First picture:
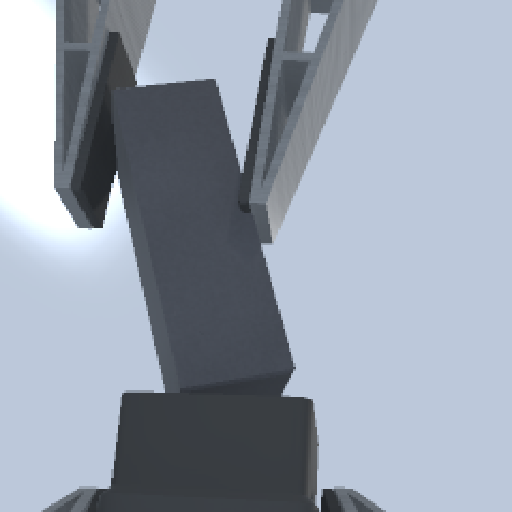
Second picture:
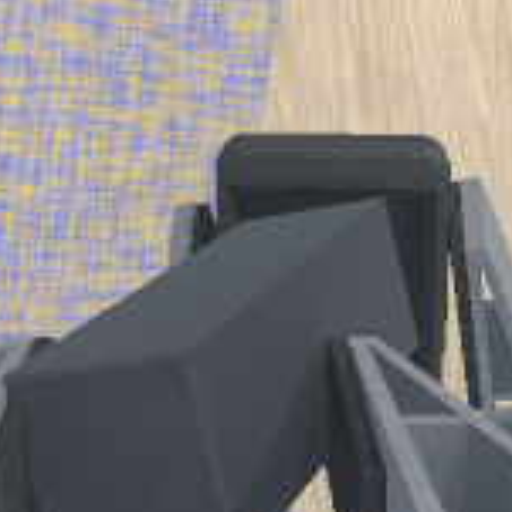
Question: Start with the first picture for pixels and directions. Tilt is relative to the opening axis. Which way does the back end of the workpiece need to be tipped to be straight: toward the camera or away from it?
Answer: The back end needs to be tipped toward the camera.

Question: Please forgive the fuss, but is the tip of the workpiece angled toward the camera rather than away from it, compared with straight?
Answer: Yes

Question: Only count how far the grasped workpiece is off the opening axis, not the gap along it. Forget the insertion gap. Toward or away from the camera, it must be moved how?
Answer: Toward the camera

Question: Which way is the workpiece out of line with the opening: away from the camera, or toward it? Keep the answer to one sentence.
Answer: It is out of line away from the camera.

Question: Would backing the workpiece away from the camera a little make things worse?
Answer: Yes

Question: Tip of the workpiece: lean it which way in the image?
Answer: Left

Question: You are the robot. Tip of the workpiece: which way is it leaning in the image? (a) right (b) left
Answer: a

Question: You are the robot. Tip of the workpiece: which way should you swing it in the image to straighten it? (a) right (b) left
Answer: b
